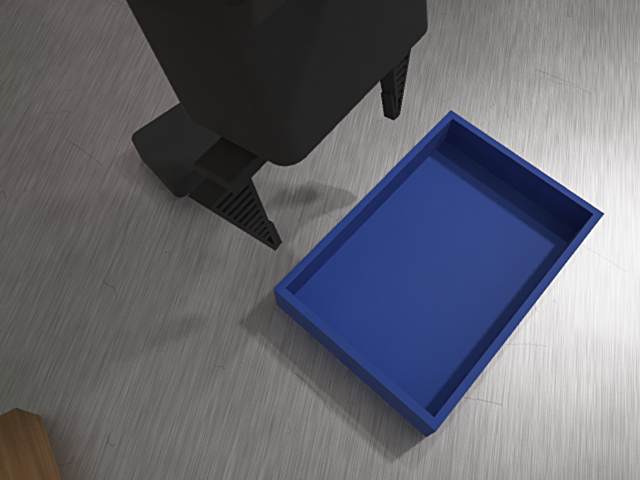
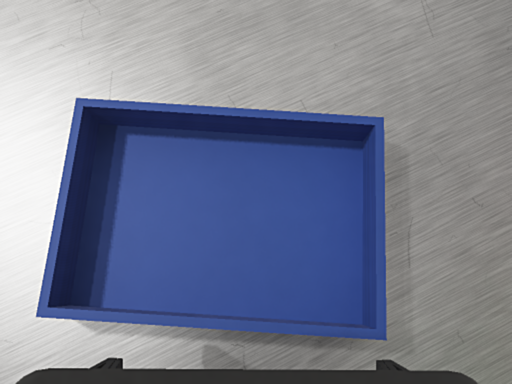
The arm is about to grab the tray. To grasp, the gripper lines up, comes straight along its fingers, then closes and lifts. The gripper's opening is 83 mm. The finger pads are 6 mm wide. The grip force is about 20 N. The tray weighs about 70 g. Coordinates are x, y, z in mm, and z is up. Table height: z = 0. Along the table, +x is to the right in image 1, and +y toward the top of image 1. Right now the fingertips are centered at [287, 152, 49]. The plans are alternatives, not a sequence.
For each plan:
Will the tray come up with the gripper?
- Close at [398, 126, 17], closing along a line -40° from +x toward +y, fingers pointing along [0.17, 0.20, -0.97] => Yes
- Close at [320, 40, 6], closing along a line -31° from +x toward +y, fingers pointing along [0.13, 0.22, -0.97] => No
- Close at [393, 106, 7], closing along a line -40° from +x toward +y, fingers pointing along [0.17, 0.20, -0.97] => Yes
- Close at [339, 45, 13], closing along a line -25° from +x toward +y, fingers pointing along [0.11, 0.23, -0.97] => No
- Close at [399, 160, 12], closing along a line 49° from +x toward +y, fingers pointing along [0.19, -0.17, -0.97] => Yes
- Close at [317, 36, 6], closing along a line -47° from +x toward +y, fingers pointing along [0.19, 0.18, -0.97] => No
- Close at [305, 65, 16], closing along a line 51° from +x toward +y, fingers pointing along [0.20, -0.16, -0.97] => Yes
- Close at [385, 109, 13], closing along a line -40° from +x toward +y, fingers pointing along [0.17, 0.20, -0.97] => Yes
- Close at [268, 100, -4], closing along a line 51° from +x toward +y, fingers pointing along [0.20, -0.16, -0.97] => No
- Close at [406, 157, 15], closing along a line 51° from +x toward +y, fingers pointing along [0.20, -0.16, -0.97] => Yes
